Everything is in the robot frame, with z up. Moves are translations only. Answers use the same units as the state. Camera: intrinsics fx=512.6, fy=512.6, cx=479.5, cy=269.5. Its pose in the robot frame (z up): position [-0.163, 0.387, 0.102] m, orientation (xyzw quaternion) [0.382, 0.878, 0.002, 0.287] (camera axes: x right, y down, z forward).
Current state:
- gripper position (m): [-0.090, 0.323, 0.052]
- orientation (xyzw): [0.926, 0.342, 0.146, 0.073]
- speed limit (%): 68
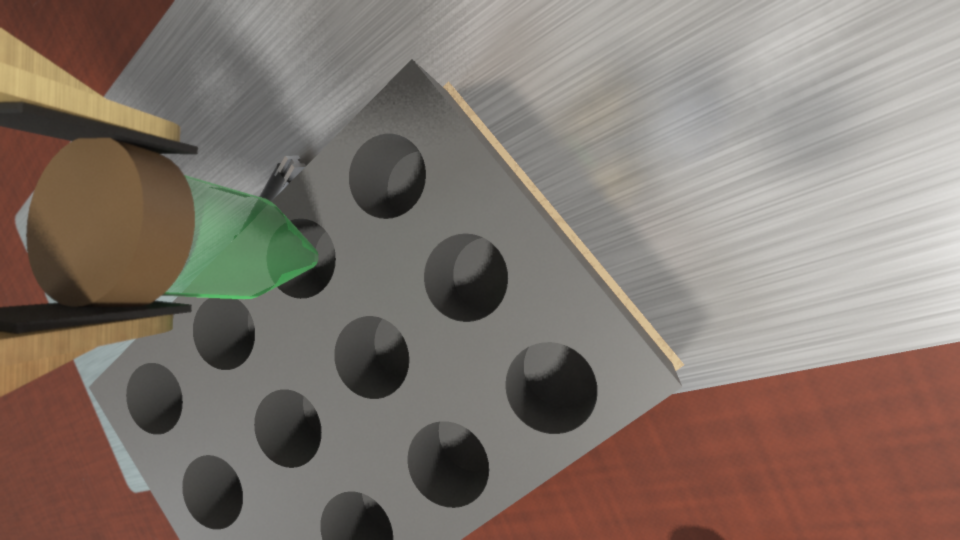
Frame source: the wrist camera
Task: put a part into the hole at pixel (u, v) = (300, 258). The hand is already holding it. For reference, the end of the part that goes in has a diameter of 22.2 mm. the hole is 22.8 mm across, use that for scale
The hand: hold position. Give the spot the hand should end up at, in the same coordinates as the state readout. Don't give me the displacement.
[-0.090, 0.323, 0.052]

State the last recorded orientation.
[0.926, 0.342, 0.146, 0.073]
